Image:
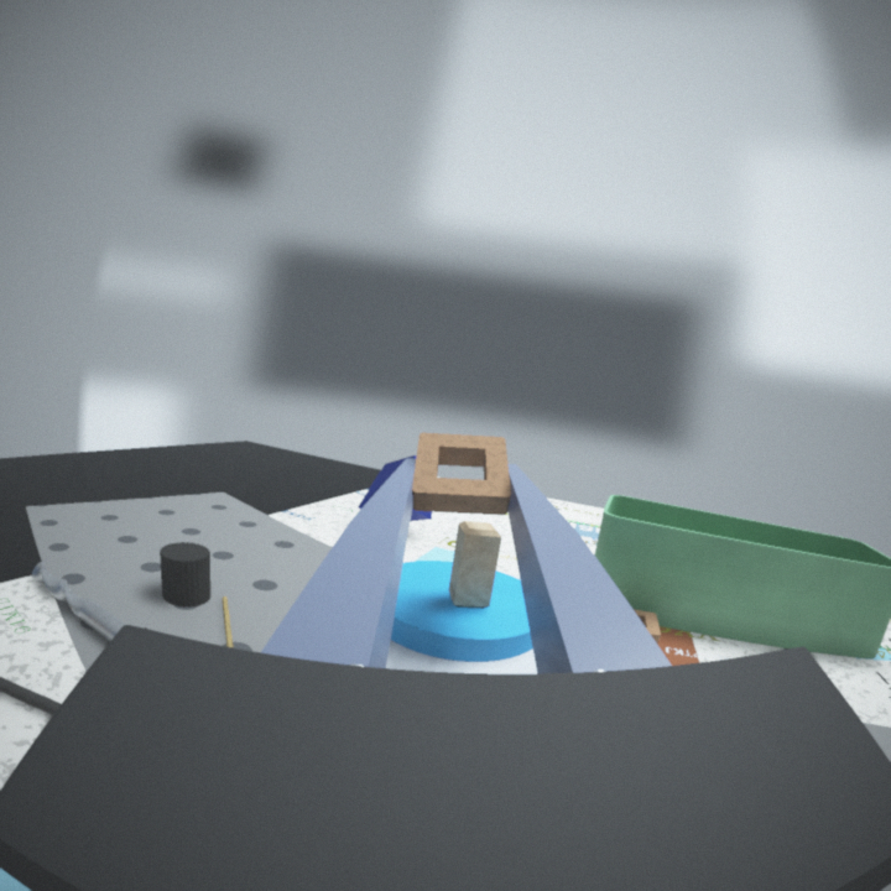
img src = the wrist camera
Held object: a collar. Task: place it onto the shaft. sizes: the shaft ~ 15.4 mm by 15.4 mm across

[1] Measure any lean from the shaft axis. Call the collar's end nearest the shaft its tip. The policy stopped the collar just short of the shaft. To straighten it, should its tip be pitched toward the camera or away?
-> Its tip should be pitched toward the camera.
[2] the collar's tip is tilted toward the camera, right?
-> no
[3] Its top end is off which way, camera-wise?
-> Toward the camera.
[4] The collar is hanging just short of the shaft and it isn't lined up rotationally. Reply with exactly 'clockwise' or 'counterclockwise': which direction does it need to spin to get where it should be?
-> counterclockwise
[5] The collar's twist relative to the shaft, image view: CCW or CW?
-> CW
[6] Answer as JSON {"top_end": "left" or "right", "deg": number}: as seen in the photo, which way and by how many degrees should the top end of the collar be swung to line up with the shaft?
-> {"top_end": "right", "deg": 2}
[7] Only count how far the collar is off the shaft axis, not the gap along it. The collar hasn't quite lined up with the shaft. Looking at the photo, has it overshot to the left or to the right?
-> It has overshot to the left.
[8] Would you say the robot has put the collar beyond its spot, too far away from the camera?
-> No
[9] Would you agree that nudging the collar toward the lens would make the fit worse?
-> Yes
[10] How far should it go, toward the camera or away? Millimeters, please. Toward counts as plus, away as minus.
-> -9.6 mm
